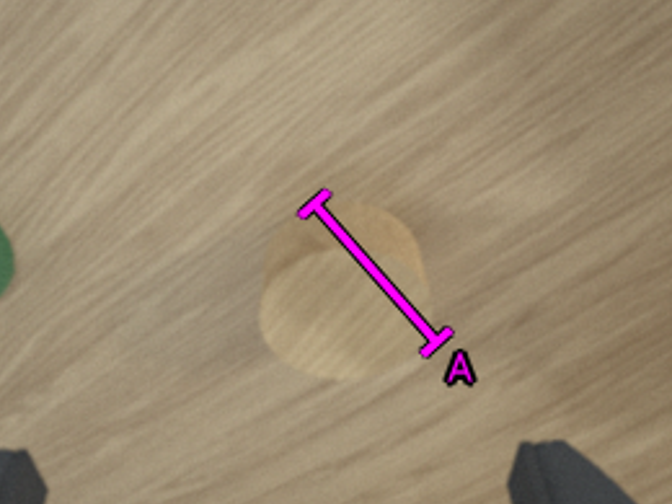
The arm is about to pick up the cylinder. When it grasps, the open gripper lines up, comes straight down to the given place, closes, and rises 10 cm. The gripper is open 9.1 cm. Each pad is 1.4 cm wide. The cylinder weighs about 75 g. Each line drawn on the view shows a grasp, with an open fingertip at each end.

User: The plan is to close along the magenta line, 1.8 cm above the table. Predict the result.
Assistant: It's held firmly, and lifts cleanly.
